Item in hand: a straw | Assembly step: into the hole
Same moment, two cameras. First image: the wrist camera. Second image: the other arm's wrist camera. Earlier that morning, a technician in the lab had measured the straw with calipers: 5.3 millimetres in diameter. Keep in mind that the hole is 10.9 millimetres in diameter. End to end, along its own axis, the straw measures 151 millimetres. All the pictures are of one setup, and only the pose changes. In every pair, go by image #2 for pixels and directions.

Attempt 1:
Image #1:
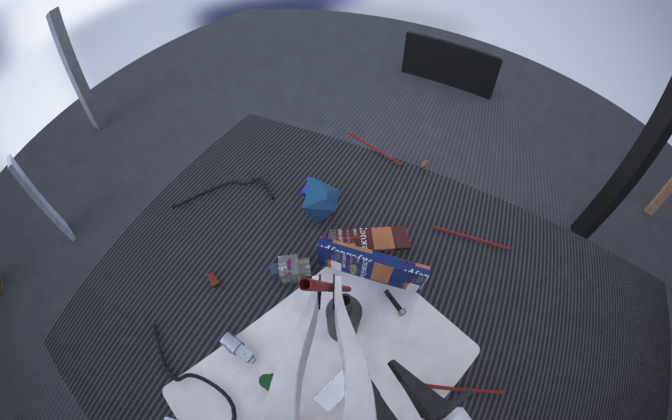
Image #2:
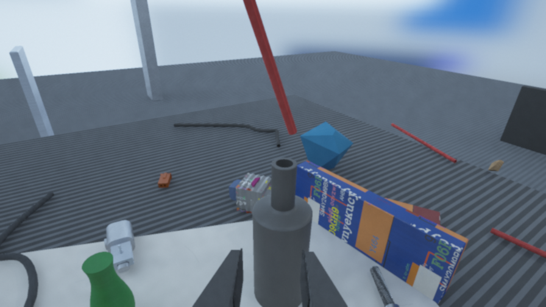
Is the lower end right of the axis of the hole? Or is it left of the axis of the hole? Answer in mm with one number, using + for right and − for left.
4.2
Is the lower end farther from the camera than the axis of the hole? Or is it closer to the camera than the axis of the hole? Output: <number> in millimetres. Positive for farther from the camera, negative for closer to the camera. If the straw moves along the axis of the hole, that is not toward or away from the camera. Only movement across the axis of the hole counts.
2.3
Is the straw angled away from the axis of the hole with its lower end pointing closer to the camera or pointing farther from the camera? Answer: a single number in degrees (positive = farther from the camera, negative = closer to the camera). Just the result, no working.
16
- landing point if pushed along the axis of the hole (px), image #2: (291, 161)

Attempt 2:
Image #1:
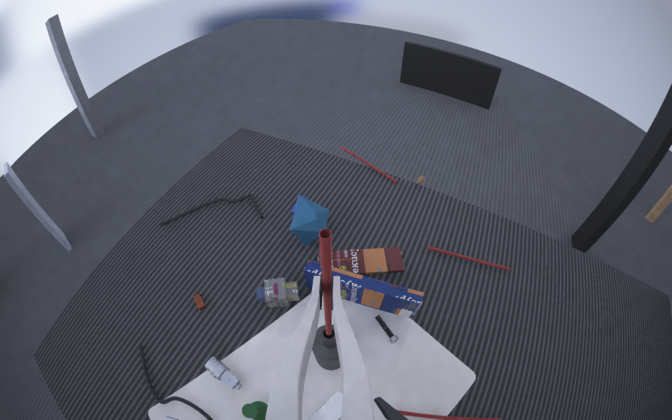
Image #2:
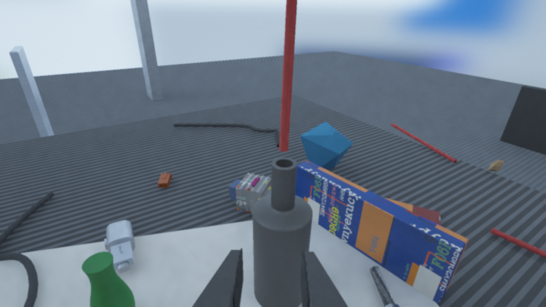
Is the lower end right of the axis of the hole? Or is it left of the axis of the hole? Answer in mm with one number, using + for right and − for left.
-0.7
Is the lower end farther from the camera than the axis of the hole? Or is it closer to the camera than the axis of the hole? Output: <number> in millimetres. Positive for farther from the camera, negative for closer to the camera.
-2.0
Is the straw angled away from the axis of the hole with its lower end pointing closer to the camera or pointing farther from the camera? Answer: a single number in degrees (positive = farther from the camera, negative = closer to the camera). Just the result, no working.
0
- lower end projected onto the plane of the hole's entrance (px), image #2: (283, 164)
